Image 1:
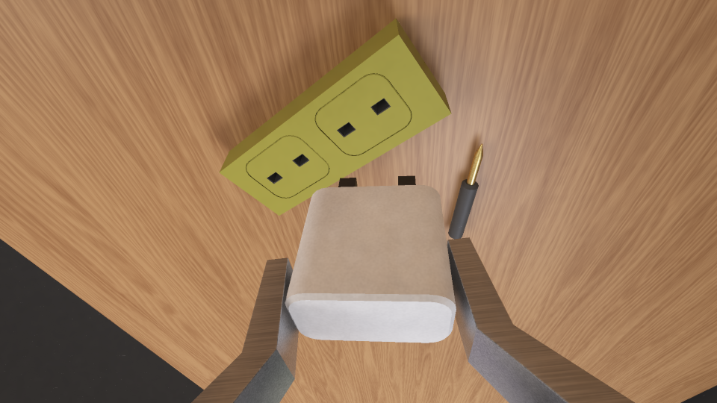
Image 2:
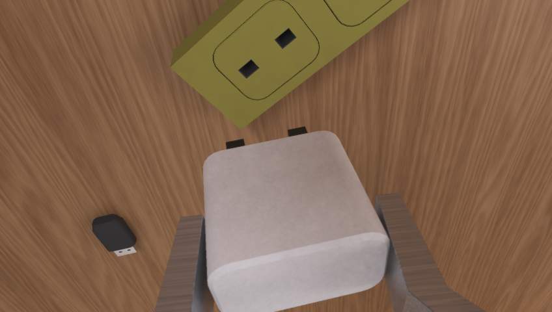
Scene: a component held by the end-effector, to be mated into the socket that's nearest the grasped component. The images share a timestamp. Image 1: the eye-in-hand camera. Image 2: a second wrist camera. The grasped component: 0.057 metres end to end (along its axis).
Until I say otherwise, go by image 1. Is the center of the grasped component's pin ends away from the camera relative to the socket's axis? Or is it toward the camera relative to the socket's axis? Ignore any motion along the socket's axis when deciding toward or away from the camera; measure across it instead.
Toward
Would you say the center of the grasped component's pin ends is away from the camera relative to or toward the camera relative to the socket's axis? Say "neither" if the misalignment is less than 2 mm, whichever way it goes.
Toward
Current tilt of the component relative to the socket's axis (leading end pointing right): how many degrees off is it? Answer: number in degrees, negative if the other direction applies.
3
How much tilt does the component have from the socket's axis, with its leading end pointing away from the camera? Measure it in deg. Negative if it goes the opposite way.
1
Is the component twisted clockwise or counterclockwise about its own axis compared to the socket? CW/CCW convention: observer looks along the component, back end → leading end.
Clockwise
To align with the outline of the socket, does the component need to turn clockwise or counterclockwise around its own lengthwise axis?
Counterclockwise
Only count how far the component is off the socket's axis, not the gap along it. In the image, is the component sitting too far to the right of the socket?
Yes
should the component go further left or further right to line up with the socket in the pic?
further left
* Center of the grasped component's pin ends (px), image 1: (377, 180)
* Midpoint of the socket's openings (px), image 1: (363, 118)
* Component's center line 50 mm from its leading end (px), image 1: (371, 298)
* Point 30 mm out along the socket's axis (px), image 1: (362, 155)
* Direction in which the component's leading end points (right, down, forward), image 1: [0.07, -0.70, 0.71]
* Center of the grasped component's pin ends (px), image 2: (266, 137)
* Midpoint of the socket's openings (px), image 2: (266, 54)
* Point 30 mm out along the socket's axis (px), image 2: (274, 85)
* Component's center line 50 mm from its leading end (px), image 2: (296, 256)
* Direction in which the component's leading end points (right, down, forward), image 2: [-0.18, -0.63, 0.75]
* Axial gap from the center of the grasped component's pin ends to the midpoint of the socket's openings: 54.5 mm
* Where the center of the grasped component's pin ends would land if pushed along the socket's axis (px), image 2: (254, 69)
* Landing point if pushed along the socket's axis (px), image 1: (375, 106)
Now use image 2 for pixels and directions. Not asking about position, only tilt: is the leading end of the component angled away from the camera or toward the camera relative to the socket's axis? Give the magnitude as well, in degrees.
Toward, 2°
